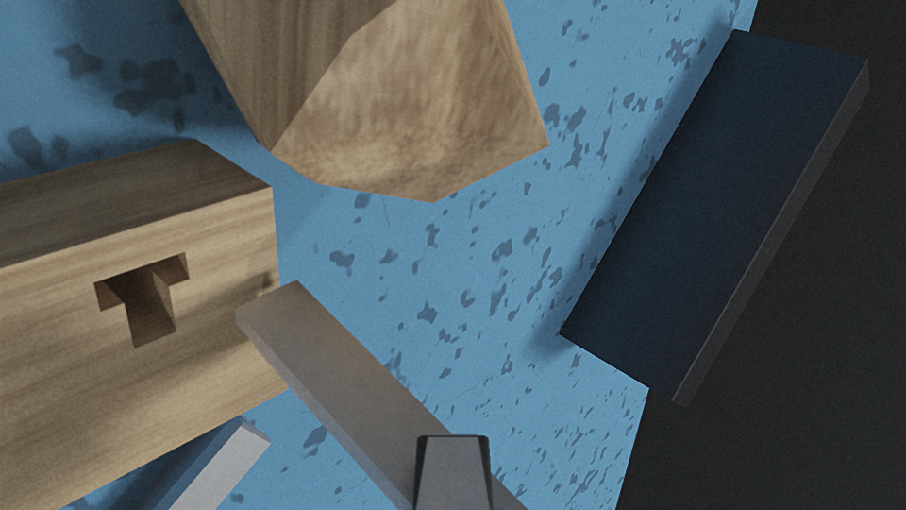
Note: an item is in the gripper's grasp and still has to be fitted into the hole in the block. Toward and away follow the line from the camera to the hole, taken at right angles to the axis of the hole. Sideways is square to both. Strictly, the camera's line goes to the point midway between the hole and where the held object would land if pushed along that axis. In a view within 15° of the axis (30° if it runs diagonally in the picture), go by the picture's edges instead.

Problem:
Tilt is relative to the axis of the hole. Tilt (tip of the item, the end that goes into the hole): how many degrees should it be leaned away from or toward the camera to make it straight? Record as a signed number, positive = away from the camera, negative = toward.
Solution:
10°
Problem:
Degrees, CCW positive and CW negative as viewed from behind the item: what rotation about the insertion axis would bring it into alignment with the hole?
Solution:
-3°
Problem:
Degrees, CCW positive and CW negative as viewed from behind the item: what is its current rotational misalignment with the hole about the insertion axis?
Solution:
3°
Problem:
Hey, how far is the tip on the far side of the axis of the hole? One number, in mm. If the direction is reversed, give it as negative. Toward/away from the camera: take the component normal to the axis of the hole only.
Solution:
16
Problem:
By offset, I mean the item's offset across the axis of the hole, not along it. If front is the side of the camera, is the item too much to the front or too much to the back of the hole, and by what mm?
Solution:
Too much to the back, 16 mm.
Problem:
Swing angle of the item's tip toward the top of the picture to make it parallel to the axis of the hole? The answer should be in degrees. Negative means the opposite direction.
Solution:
-5
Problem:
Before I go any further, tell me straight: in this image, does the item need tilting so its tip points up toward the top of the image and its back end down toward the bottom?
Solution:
No
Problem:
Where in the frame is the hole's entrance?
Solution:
(148, 304)
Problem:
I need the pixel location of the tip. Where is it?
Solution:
(264, 315)
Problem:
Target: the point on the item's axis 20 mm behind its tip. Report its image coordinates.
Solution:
(336, 393)
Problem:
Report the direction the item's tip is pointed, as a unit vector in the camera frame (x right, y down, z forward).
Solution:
[-0.69, -0.56, 0.47]
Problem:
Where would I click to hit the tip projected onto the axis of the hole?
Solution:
(156, 312)
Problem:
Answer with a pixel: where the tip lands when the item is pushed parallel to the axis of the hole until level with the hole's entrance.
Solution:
(256, 309)
